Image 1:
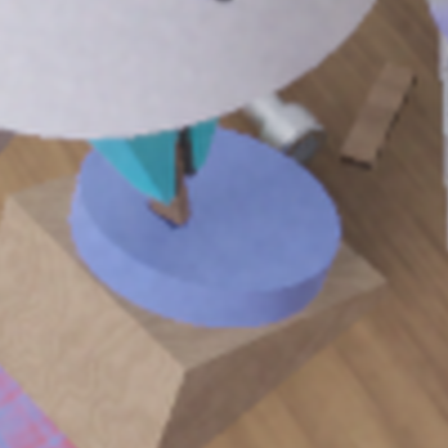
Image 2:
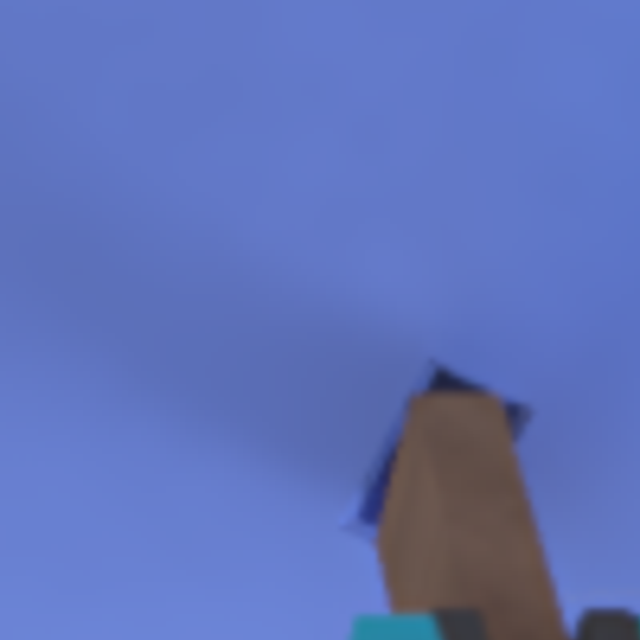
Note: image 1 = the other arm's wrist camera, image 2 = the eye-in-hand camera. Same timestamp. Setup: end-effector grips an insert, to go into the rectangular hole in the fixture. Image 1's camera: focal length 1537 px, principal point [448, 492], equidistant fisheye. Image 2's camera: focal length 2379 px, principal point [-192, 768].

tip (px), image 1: [171, 212]
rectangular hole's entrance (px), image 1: [167, 214]
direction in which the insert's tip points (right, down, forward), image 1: [-0.03, 0.44, 0.90]
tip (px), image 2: [434, 470]
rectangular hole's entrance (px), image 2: [432, 470]
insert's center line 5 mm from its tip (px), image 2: [460, 570]
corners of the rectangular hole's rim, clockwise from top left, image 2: [434, 373], [519, 413], [431, 562], [351, 524]
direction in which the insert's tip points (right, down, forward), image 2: [0.00, -0.76, 0.65]
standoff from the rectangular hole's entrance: 1 mm
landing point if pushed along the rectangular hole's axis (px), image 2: [442, 453]
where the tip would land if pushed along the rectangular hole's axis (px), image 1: [170, 217]

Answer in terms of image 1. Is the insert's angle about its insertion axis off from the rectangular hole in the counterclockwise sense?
Yes.

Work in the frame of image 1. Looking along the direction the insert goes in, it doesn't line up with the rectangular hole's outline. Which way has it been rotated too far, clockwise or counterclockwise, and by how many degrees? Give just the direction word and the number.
counterclockwise 12.8

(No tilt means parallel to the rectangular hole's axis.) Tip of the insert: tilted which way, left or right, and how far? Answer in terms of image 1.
16.2° to the right

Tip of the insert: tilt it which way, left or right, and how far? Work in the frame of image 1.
16.2° to the left

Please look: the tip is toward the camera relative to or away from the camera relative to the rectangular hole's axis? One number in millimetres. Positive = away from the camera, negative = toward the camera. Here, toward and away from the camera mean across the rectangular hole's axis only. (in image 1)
-1

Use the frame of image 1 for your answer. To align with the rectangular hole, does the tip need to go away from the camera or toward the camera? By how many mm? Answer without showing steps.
away, 1 mm

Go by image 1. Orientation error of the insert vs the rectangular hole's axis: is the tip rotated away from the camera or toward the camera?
away

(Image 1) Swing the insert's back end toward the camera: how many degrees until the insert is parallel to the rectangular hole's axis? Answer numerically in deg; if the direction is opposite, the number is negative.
-19.6

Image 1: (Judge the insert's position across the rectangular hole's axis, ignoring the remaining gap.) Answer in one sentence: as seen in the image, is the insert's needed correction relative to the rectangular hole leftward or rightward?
Its needed correction is leftward.

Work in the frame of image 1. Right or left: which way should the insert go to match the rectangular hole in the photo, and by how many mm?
Left, 1 mm

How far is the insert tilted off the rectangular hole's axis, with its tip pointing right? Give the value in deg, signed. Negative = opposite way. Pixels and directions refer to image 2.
-25.0

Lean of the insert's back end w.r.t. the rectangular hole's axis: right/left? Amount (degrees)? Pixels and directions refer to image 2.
right, 25.0°
